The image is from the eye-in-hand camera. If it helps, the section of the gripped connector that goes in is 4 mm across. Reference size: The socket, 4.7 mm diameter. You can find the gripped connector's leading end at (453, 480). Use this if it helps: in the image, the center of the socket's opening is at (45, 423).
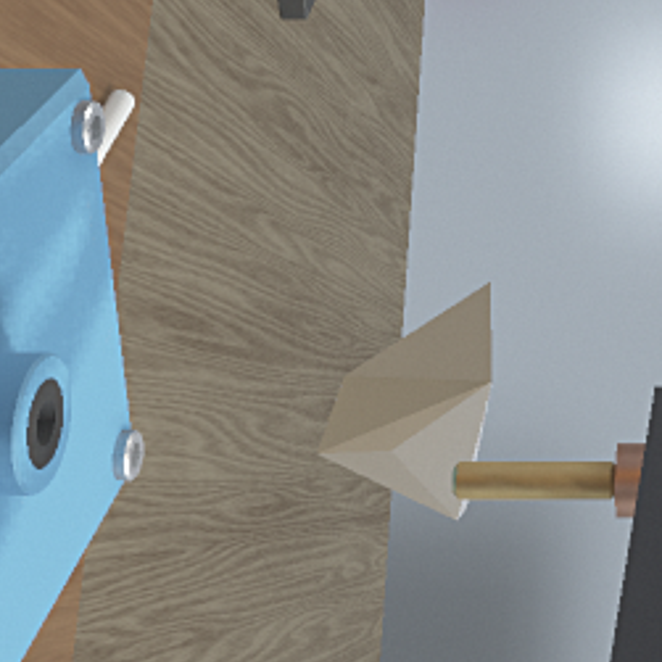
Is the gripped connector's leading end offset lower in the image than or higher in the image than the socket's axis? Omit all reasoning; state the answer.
lower
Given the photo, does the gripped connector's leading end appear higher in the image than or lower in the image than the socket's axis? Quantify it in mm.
5.5 mm lower
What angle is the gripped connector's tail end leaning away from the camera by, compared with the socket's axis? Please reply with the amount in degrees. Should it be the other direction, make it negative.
0
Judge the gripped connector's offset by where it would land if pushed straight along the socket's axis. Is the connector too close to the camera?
No.
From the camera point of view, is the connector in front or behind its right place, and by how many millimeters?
Behind, 9.2 mm
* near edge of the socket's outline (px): (36, 422)
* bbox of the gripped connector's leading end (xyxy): [451, 466, 456, 493]
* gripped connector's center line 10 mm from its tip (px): (544, 480)
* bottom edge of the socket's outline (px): (42, 446)
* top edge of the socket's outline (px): (48, 400)
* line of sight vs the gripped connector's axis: 81 degrees
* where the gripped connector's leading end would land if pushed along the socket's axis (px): (72, 476)
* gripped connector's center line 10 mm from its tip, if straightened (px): (544, 480)
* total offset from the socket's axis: 10.7 mm
